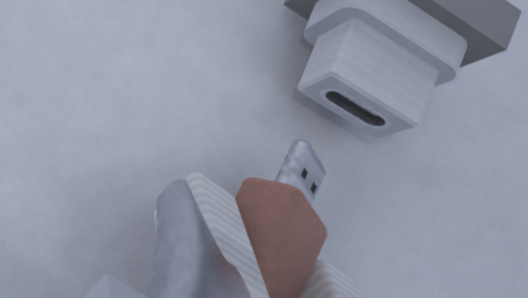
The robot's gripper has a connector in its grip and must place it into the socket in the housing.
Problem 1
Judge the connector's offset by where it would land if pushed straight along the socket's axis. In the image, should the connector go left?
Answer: No
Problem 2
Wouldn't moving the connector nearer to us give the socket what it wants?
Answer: No
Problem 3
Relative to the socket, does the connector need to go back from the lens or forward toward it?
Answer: Back from the lens, 2.3 mm.
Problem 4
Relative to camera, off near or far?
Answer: Near
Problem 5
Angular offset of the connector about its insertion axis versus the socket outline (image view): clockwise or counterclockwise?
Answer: clockwise
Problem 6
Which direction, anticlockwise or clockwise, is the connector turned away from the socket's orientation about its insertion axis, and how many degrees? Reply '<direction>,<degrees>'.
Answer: clockwise,36
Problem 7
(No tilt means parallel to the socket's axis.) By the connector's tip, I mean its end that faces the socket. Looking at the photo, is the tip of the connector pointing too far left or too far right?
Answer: It's pointing too far right.
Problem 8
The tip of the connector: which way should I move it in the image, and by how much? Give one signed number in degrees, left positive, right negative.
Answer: 2°
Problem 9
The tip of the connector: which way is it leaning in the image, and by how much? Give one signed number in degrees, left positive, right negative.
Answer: -2°
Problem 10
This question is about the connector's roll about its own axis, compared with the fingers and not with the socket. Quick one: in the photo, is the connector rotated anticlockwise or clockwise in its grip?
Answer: It's rotated clockwise in its grip.
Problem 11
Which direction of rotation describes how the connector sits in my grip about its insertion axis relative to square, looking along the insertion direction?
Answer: Clockwise
